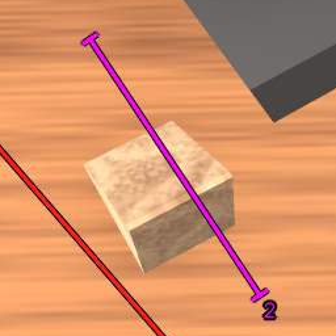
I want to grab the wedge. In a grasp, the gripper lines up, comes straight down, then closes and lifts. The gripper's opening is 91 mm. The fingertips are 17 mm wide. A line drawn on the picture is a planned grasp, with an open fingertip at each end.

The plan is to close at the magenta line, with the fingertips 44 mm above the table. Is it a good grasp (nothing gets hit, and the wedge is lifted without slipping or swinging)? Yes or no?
No
